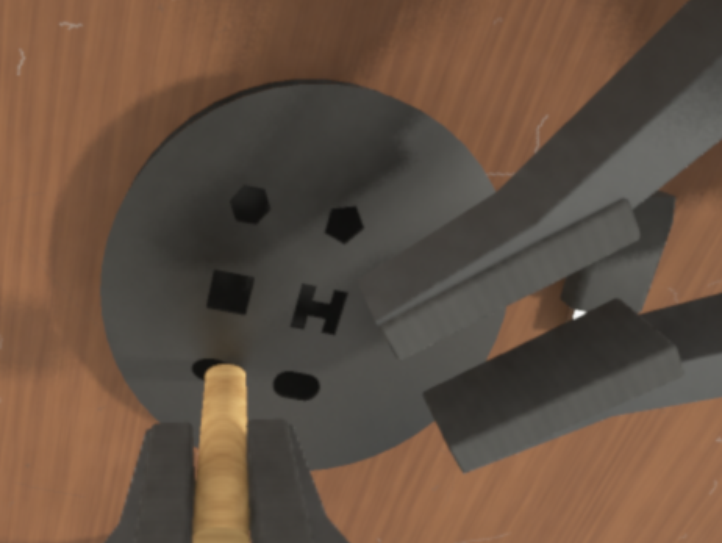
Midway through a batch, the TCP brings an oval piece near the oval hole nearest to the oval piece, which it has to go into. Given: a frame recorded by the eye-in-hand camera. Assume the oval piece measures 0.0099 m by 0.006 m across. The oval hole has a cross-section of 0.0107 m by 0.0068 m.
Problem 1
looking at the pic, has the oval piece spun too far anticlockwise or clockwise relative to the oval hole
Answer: anticlockwise
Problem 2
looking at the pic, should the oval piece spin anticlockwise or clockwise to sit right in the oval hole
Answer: clockwise
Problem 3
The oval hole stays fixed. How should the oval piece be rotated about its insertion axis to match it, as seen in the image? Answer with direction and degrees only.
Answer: clockwise 14 degrees
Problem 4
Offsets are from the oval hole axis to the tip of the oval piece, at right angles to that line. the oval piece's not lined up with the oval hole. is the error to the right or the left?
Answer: to the right
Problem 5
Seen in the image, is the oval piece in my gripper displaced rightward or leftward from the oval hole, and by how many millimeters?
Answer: Rightward, 3 mm
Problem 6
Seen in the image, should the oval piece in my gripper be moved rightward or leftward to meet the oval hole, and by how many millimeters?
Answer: Leftward, 3 mm
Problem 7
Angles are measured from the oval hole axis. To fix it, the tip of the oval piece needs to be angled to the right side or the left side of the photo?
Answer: It needs to be angled to the left side.
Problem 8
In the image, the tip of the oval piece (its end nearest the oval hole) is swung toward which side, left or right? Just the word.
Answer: right
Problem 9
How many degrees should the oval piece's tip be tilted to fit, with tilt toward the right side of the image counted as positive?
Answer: -2°
